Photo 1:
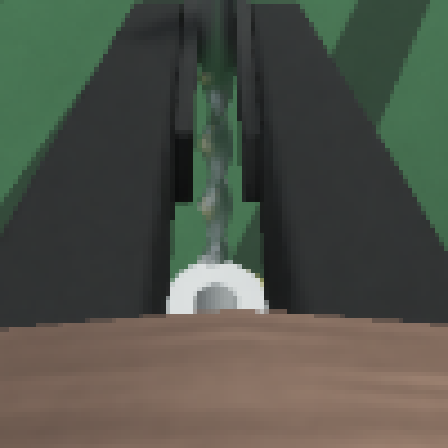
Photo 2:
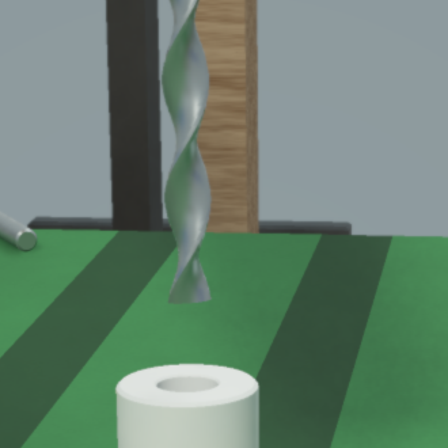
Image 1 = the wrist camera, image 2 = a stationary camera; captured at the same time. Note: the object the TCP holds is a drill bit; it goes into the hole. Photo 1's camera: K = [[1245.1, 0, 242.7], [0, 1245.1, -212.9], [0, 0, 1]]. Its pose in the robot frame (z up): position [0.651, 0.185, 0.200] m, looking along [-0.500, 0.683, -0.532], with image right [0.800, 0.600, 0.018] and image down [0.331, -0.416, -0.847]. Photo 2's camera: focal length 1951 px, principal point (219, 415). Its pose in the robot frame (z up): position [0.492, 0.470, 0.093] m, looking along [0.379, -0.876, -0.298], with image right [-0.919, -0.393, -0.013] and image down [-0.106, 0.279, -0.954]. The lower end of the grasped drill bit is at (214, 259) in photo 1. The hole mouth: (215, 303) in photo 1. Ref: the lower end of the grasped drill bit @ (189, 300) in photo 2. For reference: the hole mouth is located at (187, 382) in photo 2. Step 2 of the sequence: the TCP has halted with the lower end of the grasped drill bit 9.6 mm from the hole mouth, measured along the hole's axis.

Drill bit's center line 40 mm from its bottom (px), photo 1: (216, 64)

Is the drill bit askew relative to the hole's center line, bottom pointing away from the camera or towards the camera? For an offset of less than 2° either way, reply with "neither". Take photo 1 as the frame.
neither
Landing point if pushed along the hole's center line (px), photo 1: (214, 299)
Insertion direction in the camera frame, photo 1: [-0.02, 0.85, 0.53]
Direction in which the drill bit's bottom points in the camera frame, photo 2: [0.01, 0.95, 0.30]
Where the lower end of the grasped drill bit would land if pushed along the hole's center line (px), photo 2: (190, 384)
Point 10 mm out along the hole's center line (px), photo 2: (185, 295)
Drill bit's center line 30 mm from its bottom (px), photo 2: (184, 23)
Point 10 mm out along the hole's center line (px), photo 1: (216, 261)

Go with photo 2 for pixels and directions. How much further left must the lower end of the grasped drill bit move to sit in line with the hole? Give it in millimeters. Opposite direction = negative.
0
